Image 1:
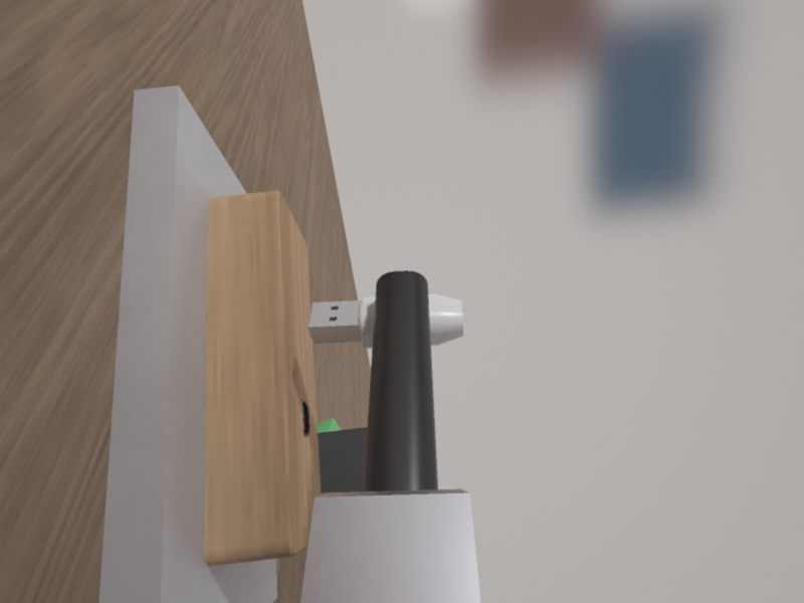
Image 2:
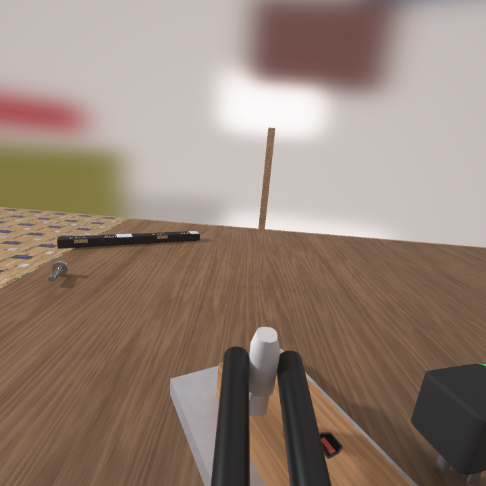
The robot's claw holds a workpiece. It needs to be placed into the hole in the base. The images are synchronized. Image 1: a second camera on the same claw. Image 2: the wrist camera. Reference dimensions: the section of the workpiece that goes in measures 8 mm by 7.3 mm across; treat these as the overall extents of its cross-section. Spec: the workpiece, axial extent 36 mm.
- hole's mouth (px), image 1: (306, 418)
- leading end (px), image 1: (312, 325)
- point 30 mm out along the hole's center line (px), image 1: (417, 405)
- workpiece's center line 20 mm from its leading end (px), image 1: (395, 321)
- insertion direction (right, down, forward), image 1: [-0.99, 0.11, -0.02]
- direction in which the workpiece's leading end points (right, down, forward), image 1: [-1.00, 0.05, 0.04]
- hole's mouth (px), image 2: (328, 443)
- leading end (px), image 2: (256, 407)
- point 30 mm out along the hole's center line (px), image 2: (341, 378)
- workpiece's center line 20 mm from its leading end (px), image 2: (262, 368)
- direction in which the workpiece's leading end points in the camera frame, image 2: [-0.08, 0.92, 0.38]
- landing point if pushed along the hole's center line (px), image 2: (255, 421)
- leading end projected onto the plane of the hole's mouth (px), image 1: (284, 328)
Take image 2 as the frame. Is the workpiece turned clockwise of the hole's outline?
Yes.
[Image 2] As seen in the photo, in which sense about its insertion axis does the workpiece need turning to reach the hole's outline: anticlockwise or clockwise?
anticlockwise
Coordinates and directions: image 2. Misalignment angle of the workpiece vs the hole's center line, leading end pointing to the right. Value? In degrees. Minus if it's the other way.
-2
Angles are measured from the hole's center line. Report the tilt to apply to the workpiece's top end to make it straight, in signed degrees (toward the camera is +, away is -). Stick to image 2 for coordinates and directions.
-5°
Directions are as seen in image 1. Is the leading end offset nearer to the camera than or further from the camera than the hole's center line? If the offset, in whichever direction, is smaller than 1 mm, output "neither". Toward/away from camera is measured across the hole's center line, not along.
nearer
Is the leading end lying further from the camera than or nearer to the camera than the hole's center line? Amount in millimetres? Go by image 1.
17 mm nearer
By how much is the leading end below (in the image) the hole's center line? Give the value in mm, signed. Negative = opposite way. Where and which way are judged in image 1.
-23
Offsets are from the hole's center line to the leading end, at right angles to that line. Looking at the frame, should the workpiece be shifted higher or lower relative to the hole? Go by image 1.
Lower
